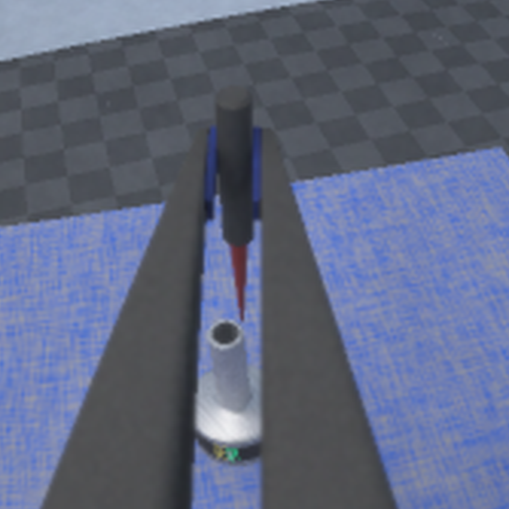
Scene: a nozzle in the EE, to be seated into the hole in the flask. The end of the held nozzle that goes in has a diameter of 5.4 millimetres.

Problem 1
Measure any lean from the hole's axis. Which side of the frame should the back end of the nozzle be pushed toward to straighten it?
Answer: Left
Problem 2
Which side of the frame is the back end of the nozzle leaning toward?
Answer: Right
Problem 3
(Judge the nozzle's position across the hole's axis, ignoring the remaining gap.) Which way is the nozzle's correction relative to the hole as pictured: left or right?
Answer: Left
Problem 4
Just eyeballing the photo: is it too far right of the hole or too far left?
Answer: It's too far right.
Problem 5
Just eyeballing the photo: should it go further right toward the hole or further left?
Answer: It should go further left.
